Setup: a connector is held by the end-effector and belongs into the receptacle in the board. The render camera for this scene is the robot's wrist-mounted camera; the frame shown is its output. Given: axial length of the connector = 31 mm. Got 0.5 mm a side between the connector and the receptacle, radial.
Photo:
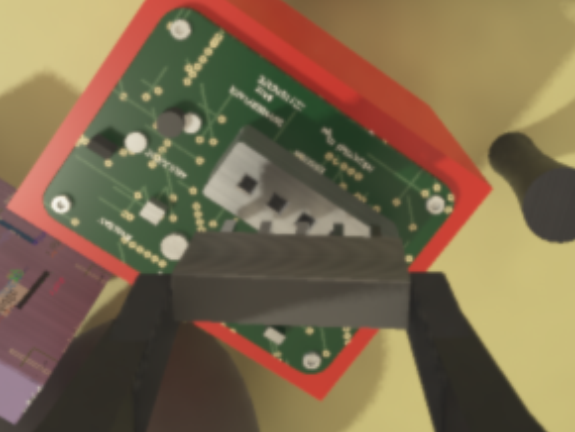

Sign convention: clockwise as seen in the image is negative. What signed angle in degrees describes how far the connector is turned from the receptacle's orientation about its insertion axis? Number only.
35
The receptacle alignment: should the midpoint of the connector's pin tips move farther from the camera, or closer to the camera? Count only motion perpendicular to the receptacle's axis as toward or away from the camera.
Farther
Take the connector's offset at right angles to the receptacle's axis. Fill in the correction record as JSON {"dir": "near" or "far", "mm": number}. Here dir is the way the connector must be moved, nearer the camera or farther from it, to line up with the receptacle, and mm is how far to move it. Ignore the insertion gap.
{"dir": "far", "mm": 0.9}
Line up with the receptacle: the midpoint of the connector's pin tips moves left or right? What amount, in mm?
0.6 mm right
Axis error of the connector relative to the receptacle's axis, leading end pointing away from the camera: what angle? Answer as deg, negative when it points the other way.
2
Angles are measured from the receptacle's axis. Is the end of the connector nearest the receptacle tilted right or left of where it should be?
right
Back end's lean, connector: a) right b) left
b
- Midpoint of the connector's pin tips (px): (302, 227)
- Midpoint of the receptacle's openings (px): (305, 223)
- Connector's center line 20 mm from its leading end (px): (295, 270)
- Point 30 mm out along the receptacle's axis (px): (303, 296)
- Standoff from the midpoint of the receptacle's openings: 3.9 mm
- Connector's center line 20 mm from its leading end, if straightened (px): (300, 274)
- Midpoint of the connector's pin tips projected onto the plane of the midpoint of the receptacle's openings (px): (302, 219)
